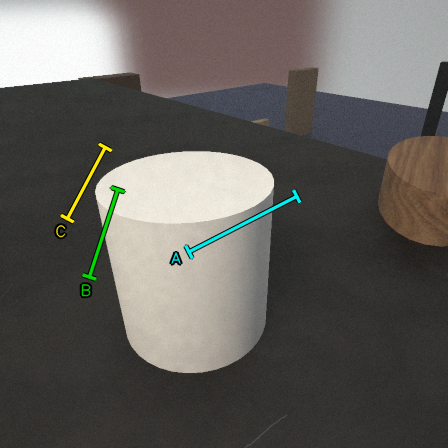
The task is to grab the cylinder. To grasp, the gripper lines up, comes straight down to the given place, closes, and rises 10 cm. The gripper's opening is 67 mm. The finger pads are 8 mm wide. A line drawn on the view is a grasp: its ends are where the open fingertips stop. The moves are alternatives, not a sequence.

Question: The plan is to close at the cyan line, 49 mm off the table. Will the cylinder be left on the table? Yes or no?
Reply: Yes

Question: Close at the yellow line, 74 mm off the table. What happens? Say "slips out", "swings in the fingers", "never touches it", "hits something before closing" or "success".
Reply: never touches it
